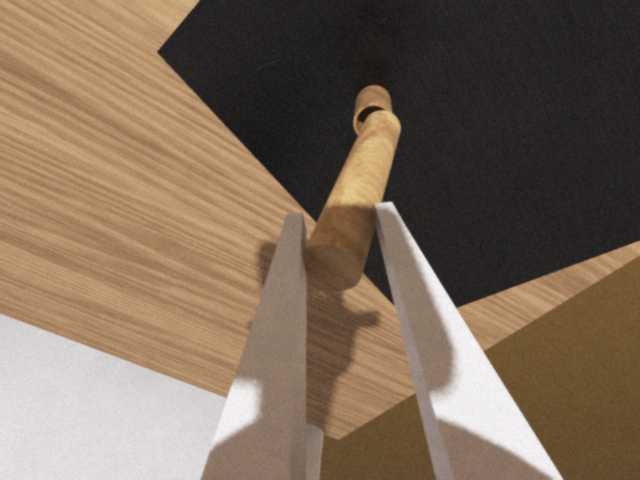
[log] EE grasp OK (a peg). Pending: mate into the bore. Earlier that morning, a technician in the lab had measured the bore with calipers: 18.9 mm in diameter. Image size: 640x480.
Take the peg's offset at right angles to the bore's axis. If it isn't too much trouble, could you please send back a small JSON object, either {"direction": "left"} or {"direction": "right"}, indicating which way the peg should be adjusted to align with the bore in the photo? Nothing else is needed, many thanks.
{"direction": "left"}
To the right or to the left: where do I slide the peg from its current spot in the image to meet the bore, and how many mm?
To the left, 4 mm
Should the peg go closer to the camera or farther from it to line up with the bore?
Farther
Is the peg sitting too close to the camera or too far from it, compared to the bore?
Too close
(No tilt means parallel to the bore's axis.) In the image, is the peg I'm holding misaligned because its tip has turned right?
Yes
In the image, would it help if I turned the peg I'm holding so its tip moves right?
No
